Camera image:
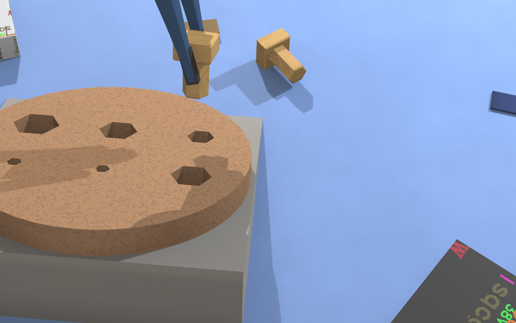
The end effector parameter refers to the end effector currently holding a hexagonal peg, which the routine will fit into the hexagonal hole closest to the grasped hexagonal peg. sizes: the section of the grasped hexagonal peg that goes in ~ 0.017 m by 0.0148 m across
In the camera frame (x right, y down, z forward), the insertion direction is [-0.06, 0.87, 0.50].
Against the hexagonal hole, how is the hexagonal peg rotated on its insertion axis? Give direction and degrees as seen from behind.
Clockwise 7.2°
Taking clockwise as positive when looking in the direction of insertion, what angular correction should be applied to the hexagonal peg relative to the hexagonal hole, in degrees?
-7.2°
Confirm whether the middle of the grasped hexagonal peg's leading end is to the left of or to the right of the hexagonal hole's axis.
Left
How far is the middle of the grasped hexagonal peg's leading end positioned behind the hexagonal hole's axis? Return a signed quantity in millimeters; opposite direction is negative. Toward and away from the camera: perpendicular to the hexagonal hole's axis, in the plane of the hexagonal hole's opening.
-7
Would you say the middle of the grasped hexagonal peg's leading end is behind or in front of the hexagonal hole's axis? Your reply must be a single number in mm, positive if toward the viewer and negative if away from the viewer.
7
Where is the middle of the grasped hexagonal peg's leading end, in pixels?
(195, 94)
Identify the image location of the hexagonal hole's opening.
(200, 136)
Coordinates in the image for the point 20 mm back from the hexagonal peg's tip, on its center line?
(196, 65)
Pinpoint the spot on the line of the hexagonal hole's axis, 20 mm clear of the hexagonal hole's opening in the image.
(201, 109)
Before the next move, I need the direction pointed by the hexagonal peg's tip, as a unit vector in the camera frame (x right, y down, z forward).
[-0.06, 0.87, 0.50]
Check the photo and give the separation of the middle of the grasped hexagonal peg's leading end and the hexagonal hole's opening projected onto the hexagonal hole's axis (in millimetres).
35
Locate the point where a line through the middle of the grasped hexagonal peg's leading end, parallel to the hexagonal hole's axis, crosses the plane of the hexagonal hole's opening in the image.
(194, 141)
